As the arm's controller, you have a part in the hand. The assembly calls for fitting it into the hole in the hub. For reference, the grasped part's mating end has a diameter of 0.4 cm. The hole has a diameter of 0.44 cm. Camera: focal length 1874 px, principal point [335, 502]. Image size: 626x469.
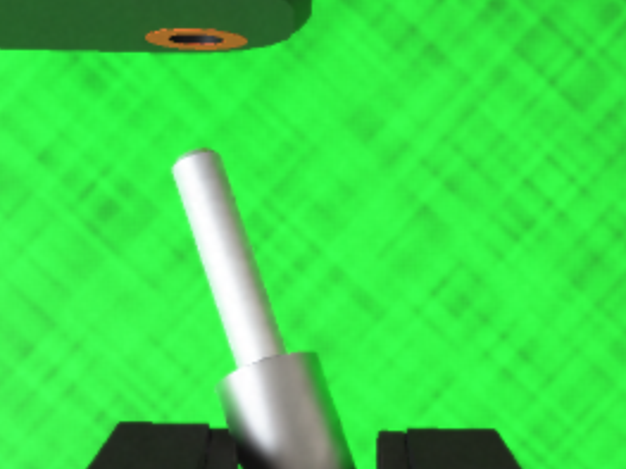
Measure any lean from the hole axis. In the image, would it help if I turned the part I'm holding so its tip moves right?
Yes
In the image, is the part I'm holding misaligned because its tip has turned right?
No
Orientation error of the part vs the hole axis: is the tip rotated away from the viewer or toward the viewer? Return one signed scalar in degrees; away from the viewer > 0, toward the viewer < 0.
+13
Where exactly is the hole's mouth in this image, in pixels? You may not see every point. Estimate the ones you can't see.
[196, 39]
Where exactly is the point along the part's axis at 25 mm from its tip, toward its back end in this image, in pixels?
[295, 457]
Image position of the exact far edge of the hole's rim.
[196, 44]
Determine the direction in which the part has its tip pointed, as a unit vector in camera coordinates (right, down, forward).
[-0.32, -0.94, 0.14]
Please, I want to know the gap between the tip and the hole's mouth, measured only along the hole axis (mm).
9 mm
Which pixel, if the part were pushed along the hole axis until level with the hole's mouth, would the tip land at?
[196, 38]
